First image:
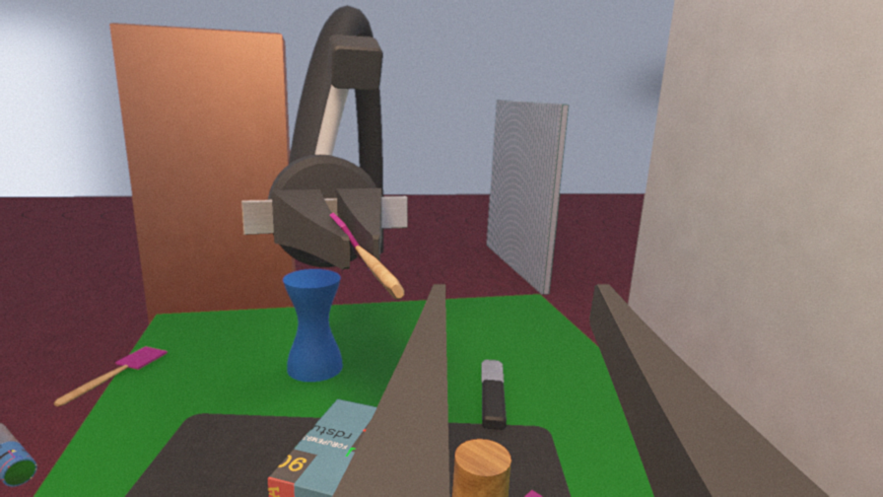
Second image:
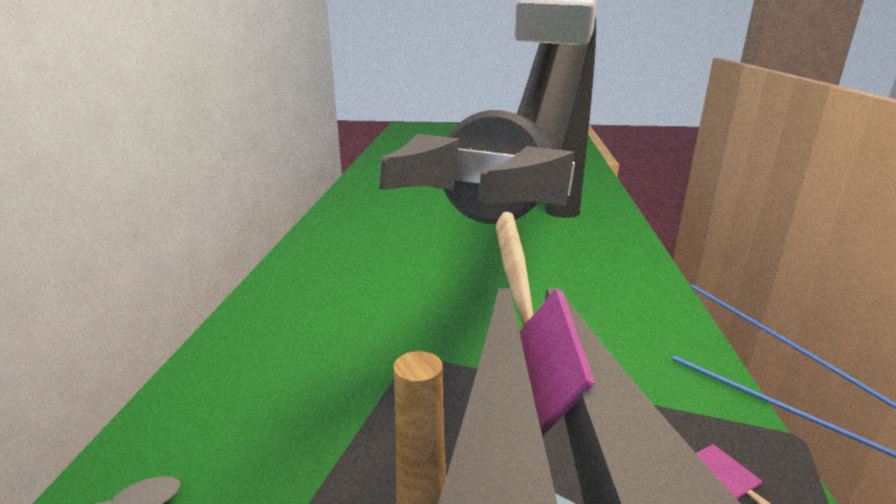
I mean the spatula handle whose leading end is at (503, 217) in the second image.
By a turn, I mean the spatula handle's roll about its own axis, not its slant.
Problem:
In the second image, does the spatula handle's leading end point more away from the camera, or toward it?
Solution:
away

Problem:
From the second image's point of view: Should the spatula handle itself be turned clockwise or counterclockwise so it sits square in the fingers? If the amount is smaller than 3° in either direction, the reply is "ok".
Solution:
counterclockwise

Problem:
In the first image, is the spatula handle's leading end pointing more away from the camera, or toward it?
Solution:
toward

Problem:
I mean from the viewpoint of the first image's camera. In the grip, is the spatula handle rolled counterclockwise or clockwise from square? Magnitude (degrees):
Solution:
31° counterclockwise

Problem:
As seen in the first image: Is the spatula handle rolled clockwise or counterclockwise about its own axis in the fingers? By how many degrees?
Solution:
31° counterclockwise

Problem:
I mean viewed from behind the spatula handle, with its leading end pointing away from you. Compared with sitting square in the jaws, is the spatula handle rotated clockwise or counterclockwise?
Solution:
clockwise
